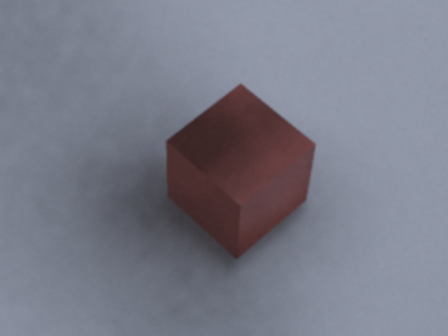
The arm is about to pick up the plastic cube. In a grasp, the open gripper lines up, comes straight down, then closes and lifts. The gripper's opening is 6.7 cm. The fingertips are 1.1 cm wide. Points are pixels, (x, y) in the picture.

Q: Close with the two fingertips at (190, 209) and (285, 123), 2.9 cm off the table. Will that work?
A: Yes.
